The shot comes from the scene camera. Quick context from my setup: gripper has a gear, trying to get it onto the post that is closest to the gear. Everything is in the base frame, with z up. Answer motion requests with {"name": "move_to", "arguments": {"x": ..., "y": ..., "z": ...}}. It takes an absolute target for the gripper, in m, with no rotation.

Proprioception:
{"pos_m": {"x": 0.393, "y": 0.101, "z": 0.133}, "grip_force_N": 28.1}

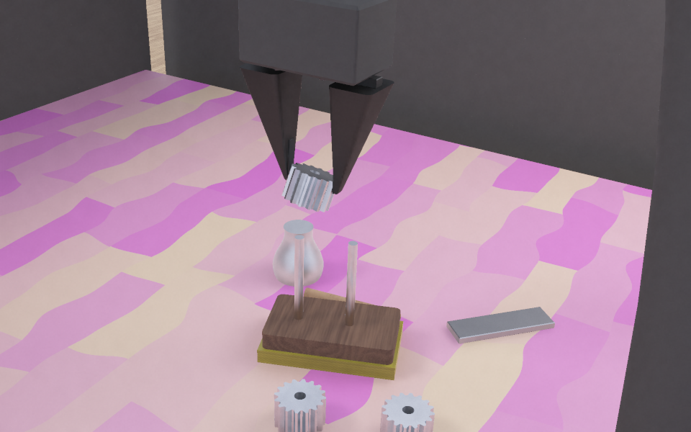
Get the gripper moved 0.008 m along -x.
{"name": "move_to", "arguments": {"x": 0.385, "y": 0.101, "z": 0.133}}
